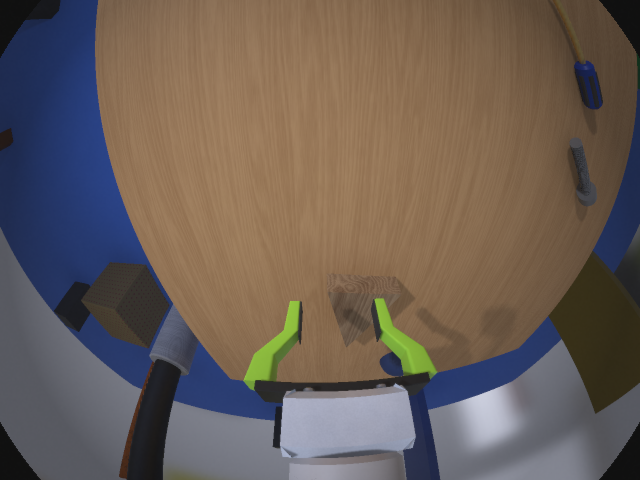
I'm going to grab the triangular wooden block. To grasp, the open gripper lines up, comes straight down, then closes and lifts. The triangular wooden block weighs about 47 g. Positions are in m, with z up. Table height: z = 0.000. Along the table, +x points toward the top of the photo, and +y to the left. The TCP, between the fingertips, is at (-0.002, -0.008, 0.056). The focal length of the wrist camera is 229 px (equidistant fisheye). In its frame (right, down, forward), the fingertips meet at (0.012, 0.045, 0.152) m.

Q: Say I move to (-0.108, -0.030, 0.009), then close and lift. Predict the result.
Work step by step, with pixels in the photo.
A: Open fingertips: (328, 330) and (369, 328)
Their height above the table: 0.009 m
Way in: clear.
The fingers overlap it by 0.015 m from their tips.
Width at the pads: 0.015 m
Once gripped, the pads press on it about 20° from head-on.
Weight: about 47 g
Center of mass: (356, 306), 0.048 m horizontally from the middle of where it's gripped
The pads can hold that.
Answer: It's held firmly, and lifts cleanly.
